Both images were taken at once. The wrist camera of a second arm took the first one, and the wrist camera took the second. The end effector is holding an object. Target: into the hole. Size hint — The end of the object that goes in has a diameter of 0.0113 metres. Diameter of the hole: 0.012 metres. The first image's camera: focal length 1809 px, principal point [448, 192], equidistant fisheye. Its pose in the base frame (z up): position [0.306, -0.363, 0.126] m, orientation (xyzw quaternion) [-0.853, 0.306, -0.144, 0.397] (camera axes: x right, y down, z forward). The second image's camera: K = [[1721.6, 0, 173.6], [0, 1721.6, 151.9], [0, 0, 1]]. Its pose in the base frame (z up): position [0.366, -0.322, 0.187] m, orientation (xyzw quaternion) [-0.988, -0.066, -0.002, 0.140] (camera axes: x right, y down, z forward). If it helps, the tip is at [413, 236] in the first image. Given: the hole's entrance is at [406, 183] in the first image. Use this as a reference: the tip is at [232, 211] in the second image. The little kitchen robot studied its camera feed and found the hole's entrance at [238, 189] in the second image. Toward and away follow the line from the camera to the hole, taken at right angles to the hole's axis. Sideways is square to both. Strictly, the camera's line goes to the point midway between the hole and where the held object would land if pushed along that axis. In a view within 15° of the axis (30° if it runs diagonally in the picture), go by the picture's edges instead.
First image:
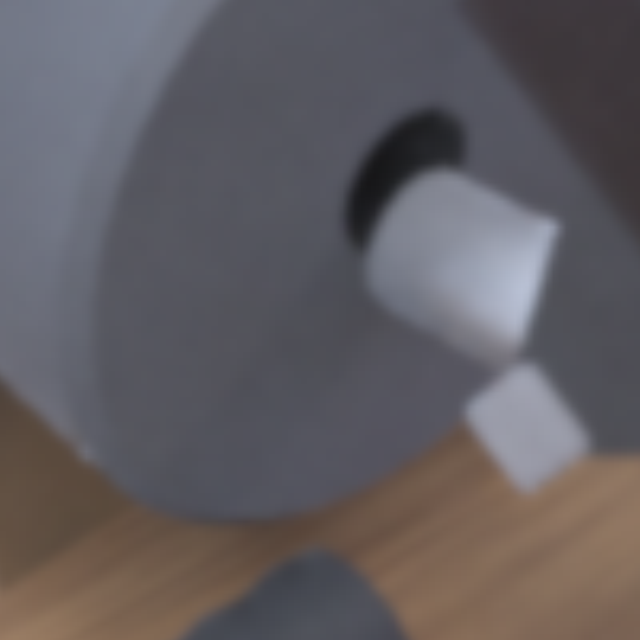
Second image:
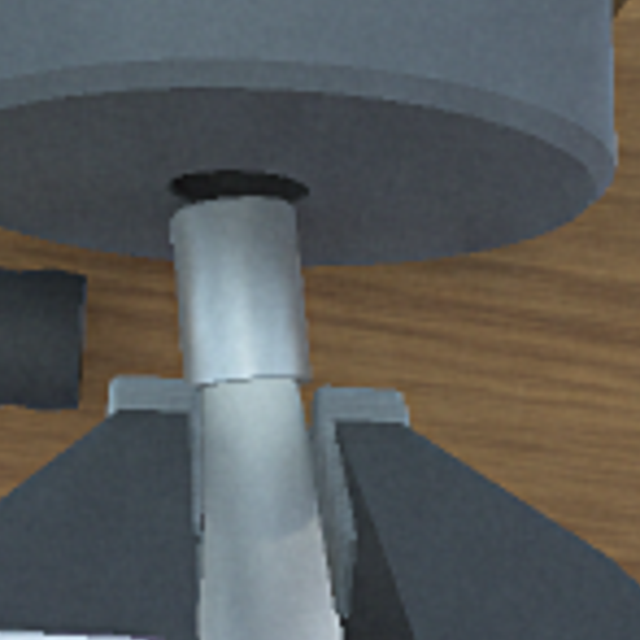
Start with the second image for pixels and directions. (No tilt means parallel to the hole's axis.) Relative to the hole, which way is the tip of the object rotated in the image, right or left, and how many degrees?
Left, 7.2 degrees
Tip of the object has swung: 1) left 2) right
1
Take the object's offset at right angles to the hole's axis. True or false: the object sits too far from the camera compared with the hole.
True
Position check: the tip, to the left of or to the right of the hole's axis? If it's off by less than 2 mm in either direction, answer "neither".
neither
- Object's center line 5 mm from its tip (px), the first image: [465, 264]
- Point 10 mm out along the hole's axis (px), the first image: [503, 247]
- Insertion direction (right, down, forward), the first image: [-0.70, -0.46, 0.55]
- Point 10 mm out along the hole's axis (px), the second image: [233, 300]
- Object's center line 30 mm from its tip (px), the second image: [263, 547]
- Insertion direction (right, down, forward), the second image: [0.05, -0.96, 0.28]
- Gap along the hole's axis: 0.001 m
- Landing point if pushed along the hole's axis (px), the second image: [232, 202]
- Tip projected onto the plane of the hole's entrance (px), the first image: [405, 231]
